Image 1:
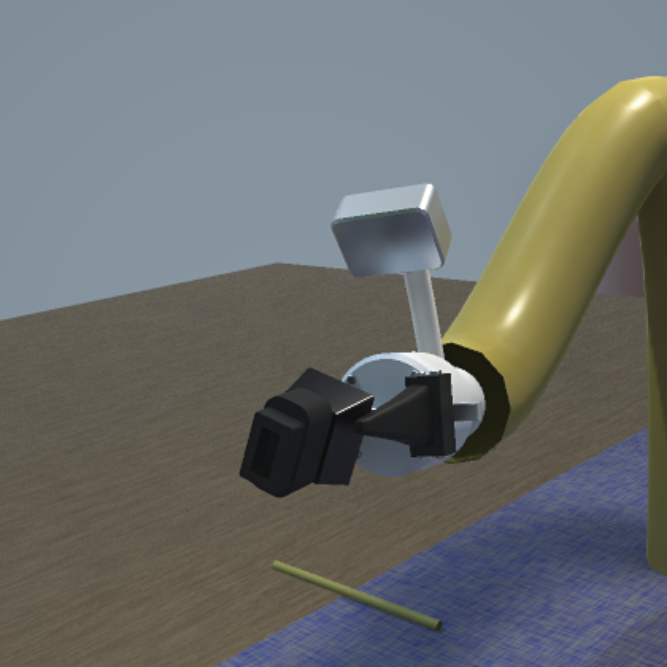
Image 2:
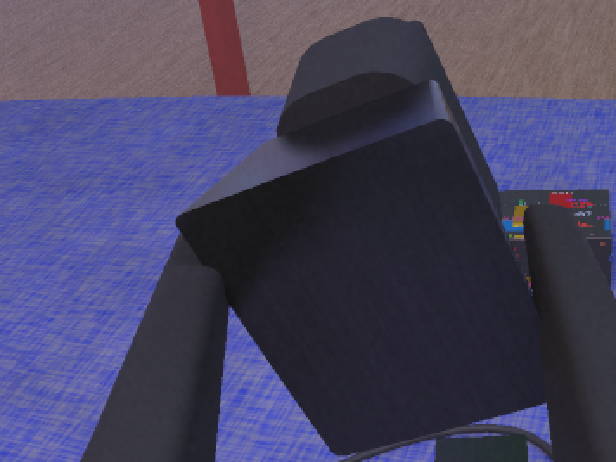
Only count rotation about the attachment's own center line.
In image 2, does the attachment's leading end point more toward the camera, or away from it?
Away

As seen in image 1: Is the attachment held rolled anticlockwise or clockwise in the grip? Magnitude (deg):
25.1° clockwise

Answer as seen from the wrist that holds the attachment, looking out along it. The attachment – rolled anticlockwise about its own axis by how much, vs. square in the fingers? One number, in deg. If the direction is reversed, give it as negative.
25.1
